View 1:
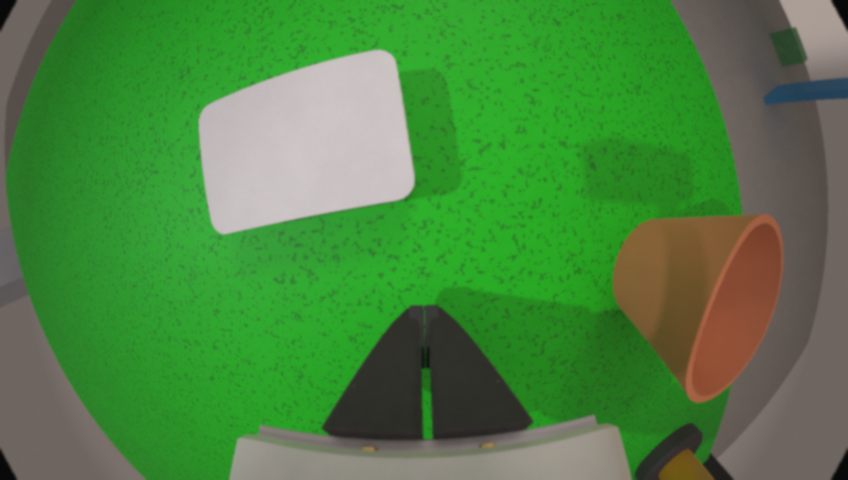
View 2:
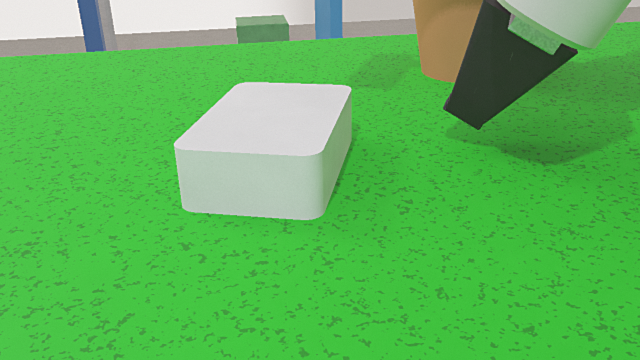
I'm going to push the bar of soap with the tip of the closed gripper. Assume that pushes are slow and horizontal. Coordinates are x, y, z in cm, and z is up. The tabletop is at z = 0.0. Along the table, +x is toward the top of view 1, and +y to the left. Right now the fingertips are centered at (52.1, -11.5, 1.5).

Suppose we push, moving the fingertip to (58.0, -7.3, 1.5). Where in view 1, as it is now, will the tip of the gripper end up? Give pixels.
(323, 179)

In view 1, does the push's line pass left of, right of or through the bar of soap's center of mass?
Through it

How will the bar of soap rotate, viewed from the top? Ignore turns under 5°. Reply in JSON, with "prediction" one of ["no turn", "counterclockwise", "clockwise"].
{"prediction": "no turn"}

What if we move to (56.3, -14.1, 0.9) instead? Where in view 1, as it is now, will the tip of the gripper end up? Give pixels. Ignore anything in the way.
(486, 218)

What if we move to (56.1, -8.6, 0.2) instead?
(359, 221)
